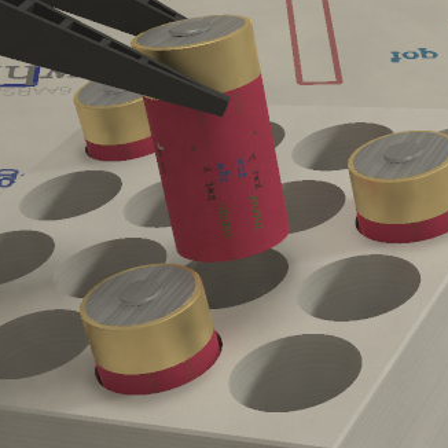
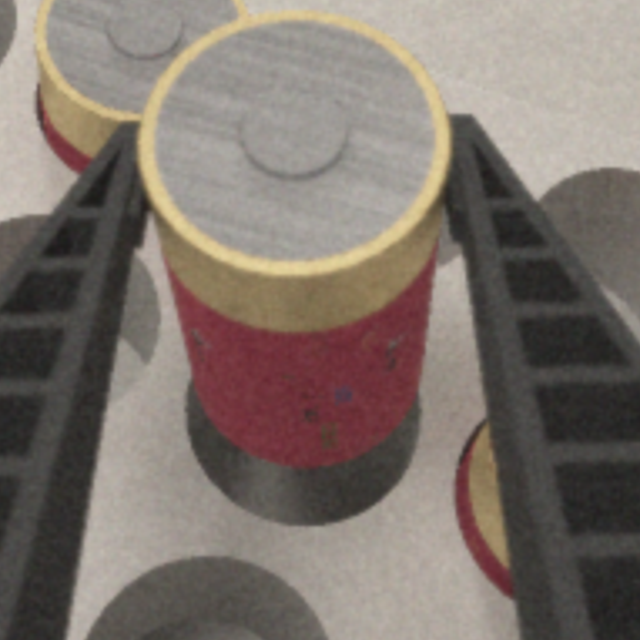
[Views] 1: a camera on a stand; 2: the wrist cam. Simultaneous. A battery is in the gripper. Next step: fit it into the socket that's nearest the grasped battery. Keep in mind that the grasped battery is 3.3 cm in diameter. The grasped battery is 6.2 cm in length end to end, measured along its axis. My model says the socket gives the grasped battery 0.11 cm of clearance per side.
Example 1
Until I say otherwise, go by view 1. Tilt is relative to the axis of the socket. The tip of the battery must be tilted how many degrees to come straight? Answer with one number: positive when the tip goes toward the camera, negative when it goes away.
-7°

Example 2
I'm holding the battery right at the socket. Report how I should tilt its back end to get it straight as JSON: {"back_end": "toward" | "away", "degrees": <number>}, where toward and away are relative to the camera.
{"back_end": "toward", "degrees": 7}

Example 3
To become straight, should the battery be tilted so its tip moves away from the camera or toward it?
It should be tilted so its tip moves away from the camera.

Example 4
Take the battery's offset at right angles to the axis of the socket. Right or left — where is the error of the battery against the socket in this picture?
Right

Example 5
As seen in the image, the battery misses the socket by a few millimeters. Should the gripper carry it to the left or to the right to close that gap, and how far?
To the left, 3.7 mm

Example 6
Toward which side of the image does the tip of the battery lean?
Left

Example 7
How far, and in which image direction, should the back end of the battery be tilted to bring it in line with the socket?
2° to the left

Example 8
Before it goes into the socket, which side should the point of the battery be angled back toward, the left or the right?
It should be angled back toward the right.
